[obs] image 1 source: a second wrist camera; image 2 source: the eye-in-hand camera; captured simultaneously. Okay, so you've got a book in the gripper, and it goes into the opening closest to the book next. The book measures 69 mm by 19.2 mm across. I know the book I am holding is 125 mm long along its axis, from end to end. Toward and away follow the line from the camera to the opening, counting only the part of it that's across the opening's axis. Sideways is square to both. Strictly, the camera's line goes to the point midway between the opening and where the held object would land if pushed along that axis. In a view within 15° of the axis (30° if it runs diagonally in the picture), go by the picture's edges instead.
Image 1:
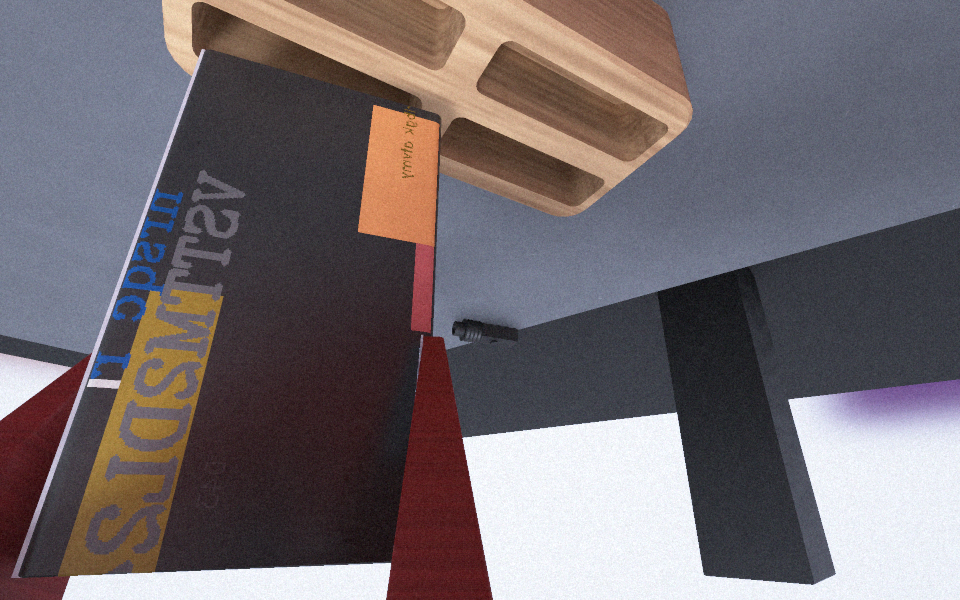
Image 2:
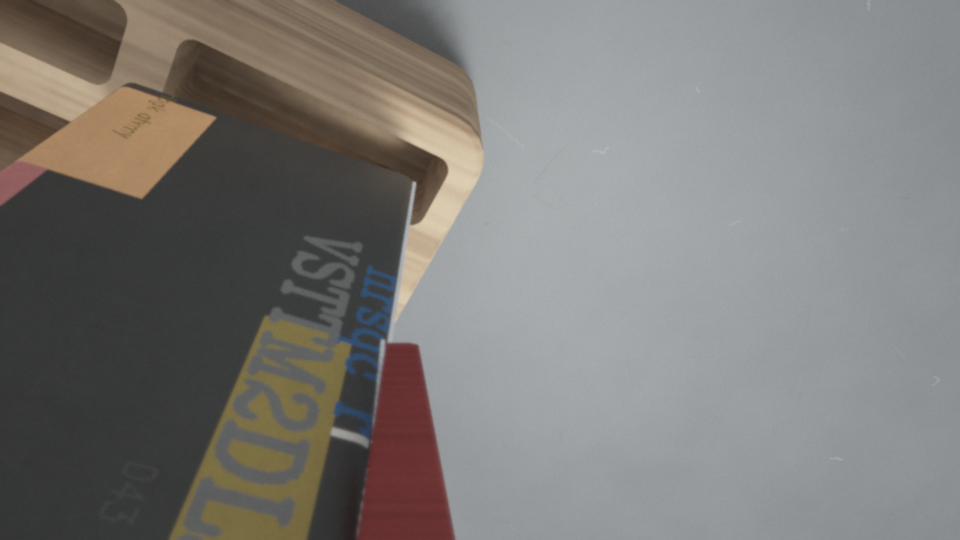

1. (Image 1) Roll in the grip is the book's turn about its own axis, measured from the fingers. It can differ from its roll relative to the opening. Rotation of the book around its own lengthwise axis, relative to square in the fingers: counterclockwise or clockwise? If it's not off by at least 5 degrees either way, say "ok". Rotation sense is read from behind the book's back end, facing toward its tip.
Clockwise
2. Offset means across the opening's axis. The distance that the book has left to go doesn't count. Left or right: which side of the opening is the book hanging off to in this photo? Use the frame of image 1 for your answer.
right
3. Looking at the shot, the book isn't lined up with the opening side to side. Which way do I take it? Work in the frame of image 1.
Left
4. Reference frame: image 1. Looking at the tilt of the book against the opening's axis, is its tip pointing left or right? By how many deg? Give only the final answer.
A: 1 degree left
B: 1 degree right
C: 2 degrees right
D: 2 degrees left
D
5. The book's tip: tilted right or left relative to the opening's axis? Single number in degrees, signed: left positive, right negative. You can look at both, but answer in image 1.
2
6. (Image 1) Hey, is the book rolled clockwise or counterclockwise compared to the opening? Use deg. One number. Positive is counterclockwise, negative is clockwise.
8
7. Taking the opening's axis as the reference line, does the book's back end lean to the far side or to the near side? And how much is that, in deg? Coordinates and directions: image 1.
Far side, 1 degree
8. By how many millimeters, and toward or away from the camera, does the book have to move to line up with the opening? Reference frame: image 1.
5.0 mm away from the camera.
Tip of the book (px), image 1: [329, 107]
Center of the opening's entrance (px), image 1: [313, 79]
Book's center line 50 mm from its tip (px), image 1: [305, 244]
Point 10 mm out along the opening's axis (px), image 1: [308, 100]
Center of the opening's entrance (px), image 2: [308, 138]
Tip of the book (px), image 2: [265, 167]
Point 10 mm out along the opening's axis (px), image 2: [302, 153]
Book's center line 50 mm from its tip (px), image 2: [202, 269]
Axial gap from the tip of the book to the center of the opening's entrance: 14.3 mm
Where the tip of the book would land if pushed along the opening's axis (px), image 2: [276, 145]
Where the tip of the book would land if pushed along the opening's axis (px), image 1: [337, 76]
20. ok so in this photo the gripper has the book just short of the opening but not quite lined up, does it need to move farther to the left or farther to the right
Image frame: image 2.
farther to the right
